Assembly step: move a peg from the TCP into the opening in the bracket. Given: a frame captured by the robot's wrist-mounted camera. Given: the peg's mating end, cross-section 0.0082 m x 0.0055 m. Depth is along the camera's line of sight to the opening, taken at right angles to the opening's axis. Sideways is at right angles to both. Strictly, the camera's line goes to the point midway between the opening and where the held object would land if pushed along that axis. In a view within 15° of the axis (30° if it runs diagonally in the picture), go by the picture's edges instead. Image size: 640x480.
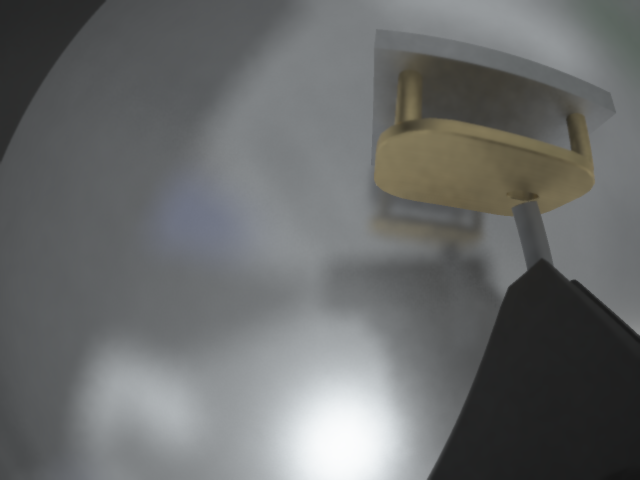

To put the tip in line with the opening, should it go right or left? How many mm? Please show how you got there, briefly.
Tip at [524, 204], opening at [523, 196]
Gap along the axis ≈ 2.4 mm
Pushed straight in, it lands at [524, 194]
Its miss has a component of 1.2 px right
Scale that way ≈ 3.81 px/mm
Offset = 1.2 / 3.81 = 0.3 mm
So: left, 0.3 mm
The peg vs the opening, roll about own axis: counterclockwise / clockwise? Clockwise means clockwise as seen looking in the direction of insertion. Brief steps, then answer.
Across its tip, its midline runs from [515, 208] to [533, 200]
Matched to the opening, that would run from [519, 207] to [529, 201]
So it's rolled about 27° clockwise
So: clockwise
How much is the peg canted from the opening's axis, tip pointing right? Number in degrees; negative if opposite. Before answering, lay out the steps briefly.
Tip at [524, 204]
10 mm back along its center line: [535, 244]
If it were straight, that would be at [523, 245]
The difference has a component of 12.4 px right
At about 3.94 px/mm, that's 12.4 / 3.94 = 3.1 mm
Its tail end leans asin(3.1 / 10) = 18° that way, so its tip points left
So: -18
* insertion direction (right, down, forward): [0.17, -0.97, 0.15]
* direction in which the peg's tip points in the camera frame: [-0.20, -0.96, 0.20]
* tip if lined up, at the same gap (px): [523, 205]
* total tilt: 21°
